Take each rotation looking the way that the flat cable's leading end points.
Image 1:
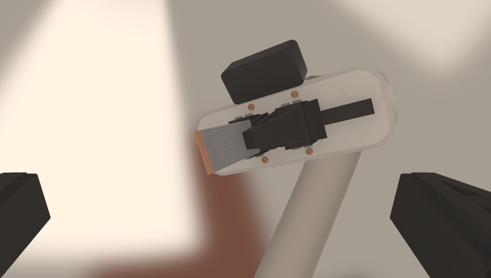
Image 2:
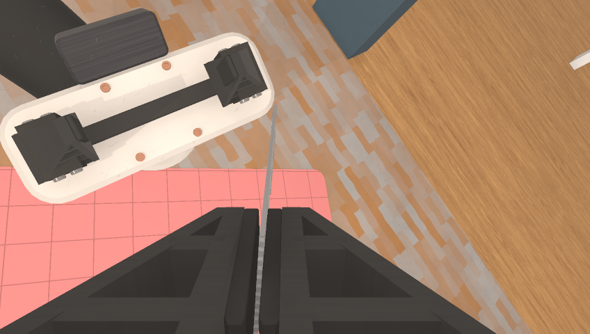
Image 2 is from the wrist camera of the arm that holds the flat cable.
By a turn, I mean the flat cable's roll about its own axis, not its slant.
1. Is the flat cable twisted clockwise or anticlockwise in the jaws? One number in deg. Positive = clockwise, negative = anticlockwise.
+5
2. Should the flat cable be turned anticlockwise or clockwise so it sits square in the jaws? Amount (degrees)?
anticlockwise, 5°
